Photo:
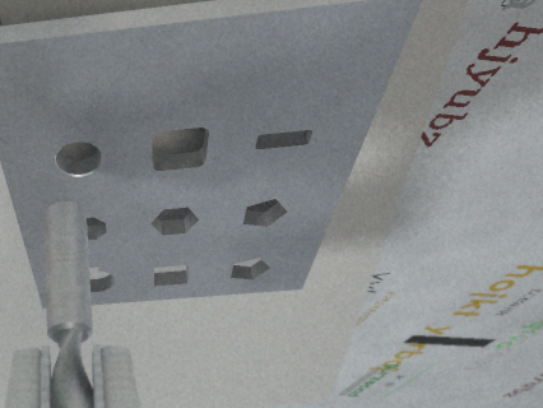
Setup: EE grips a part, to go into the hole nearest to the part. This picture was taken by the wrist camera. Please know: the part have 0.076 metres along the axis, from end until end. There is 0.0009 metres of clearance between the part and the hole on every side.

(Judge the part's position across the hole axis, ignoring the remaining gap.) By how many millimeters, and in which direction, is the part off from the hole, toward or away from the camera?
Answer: 2.9 mm toward the camera
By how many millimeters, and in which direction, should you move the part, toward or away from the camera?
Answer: 2.9 mm away from the camera
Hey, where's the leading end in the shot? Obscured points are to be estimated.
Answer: (65, 211)
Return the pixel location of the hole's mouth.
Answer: (78, 160)
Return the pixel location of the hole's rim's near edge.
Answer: (78, 143)
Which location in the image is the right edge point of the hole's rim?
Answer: (101, 159)
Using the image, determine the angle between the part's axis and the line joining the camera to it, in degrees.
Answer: 52°
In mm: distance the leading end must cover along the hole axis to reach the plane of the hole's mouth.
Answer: 18.8 mm
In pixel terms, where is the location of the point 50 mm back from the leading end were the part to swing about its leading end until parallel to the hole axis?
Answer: (70, 404)
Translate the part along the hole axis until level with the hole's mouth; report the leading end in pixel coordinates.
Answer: (63, 152)
